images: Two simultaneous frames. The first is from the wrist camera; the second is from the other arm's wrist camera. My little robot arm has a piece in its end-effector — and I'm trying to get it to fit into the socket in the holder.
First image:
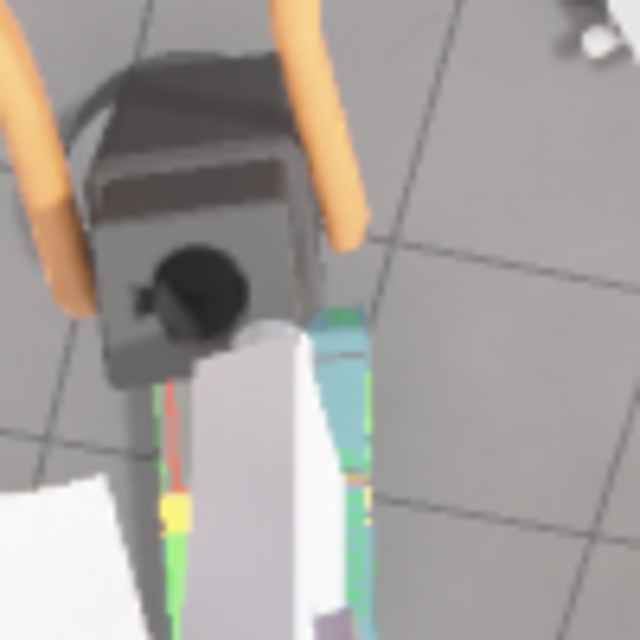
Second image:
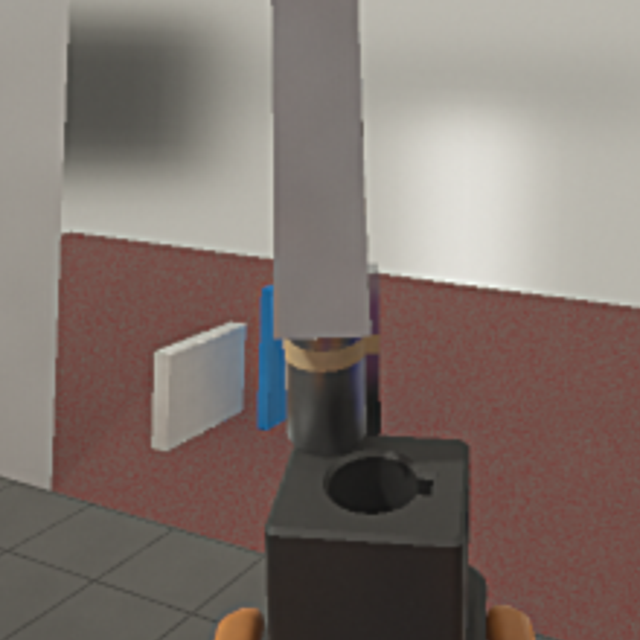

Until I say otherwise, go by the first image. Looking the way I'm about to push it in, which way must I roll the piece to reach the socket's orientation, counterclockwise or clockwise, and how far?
Clockwise, 9°.

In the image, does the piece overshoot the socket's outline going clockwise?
No.

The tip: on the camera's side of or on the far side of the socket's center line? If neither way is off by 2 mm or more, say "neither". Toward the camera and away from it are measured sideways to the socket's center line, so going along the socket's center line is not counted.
far side

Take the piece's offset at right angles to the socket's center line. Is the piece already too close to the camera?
No

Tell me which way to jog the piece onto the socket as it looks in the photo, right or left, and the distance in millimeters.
Left, 6 millimeters

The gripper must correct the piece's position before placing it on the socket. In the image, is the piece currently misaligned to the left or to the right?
To the right

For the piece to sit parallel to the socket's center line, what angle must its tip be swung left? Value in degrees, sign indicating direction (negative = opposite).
0

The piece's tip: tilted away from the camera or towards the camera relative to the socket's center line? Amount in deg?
0 deg
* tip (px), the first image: (270, 363)
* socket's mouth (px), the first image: (196, 295)
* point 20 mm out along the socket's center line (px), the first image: (183, 397)
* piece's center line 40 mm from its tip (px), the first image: (264, 626)
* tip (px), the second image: (327, 431)
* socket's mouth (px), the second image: (373, 480)
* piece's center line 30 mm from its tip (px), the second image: (319, 77)
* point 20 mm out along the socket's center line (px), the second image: (370, 233)
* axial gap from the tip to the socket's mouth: 0 mm
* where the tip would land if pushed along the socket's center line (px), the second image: (327, 433)
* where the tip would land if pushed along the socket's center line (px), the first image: (270, 363)
